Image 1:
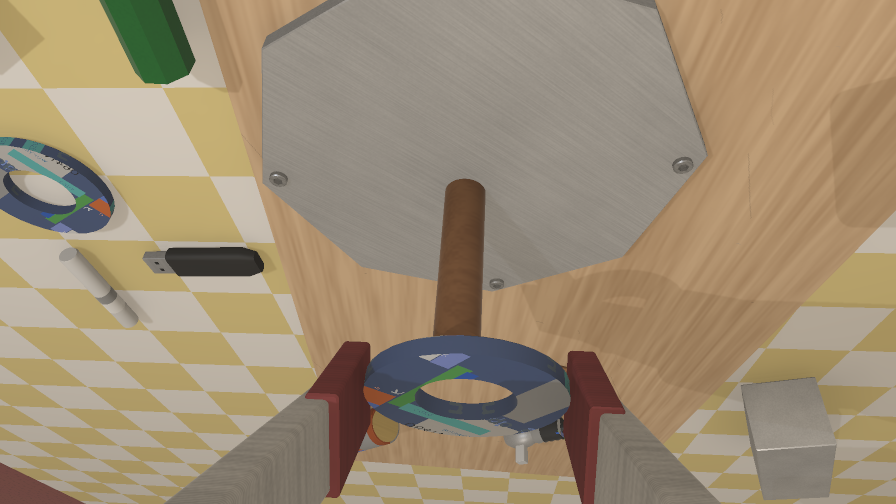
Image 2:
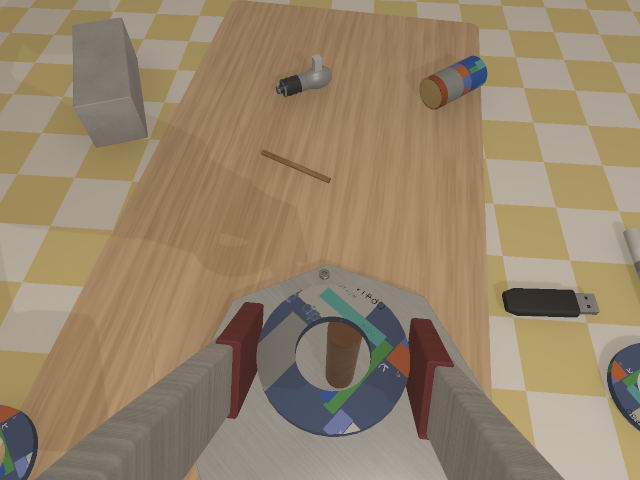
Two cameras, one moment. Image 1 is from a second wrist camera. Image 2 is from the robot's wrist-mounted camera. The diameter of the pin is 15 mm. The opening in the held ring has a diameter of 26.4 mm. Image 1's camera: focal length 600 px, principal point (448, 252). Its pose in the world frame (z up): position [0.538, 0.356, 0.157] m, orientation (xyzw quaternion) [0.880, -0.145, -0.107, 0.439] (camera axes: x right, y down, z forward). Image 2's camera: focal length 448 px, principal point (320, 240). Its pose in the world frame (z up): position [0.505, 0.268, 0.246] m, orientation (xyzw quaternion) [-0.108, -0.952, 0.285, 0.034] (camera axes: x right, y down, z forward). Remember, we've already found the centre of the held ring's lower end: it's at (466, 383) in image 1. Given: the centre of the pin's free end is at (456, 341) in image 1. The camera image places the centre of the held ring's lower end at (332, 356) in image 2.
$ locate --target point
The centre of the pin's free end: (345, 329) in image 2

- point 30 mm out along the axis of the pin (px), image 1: (451, 437)
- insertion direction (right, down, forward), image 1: [0.06, -0.80, 0.59]
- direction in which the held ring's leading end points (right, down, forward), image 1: [0.06, -0.80, 0.59]
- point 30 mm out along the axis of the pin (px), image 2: (349, 298)
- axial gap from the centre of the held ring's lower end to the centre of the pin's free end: 23 mm
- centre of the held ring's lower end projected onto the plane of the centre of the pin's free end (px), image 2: (331, 375)
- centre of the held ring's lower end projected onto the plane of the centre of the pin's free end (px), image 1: (470, 309)
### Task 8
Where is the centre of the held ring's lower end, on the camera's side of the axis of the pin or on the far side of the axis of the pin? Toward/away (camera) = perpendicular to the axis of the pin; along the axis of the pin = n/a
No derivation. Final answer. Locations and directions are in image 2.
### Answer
camera's side
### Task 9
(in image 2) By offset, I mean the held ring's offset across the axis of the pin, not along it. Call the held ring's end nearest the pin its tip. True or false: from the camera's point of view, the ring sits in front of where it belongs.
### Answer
True
